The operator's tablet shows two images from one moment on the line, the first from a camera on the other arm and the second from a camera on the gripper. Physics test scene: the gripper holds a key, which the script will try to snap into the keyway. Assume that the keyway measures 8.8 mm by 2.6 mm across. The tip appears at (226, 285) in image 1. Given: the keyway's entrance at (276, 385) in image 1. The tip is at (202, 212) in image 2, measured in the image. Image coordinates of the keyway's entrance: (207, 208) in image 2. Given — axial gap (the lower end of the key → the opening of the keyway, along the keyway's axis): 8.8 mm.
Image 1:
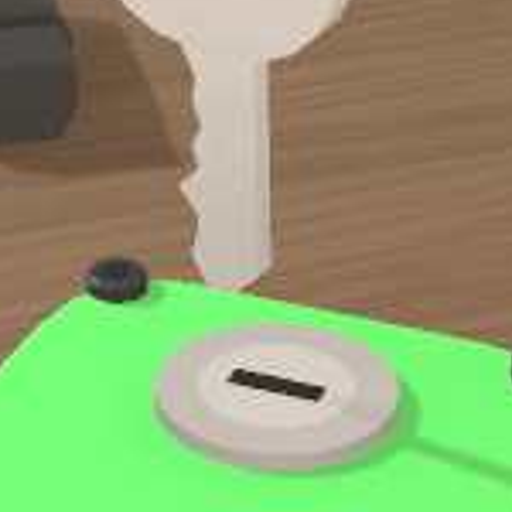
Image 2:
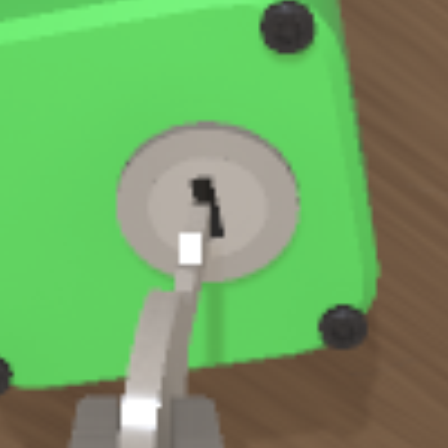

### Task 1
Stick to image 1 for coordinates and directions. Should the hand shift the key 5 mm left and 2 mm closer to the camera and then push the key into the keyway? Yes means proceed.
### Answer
No. That move goes the wrong way. Tilt the key's back end 2 degrees right and 5 degrees farther from the camera, pivoting on its tip. Turn it 12 degrees counterclockwise, as seen from its back end. Move the key 5 mm right and 2 mm closer to the camera. Then guide it straight in.
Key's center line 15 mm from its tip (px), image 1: (221, 138)
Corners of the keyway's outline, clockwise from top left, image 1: (236, 368), (327, 388), (318, 403), (225, 382)
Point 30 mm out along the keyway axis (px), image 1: (286, 74)
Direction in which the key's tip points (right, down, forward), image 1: [0.03, 0.79, 0.61]
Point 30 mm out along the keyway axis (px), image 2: (201, 368)
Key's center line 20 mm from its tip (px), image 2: (178, 322)
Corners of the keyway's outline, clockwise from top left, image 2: (189, 179), (211, 175), (225, 236), (203, 239)
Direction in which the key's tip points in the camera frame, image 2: [0.16, -0.57, 0.81]
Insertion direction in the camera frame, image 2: [0.06, -0.56, 0.83]
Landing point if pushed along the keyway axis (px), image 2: (204, 170)
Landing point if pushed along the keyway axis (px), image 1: (224, 370)
